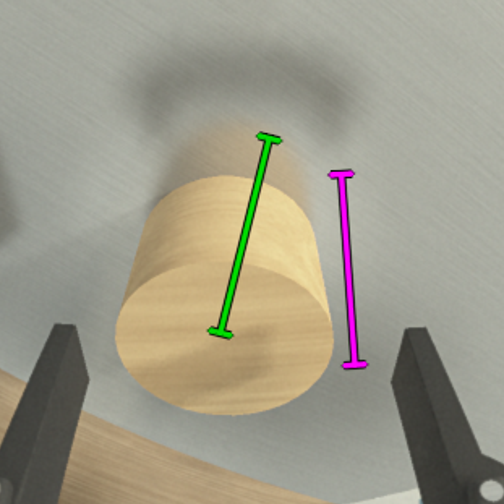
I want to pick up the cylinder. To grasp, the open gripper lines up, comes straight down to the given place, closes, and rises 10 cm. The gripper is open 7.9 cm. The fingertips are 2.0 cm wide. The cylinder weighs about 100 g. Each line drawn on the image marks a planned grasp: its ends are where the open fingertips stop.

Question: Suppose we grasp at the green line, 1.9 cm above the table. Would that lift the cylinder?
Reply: No.
